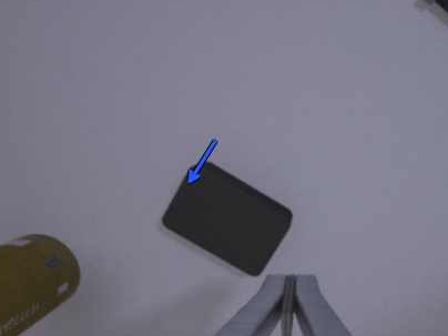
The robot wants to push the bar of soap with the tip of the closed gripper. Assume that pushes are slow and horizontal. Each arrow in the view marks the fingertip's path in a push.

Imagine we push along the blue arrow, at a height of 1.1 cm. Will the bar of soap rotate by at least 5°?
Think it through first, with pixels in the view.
The push goes from (214, 141) to (190, 181).
In the view, it goes mostly down.
The center of mass is at (230, 218).
The push's line passes left of the center of mass.
Pushing down, left of the center of mass, turns it counterclockwise.
Answer: Yes
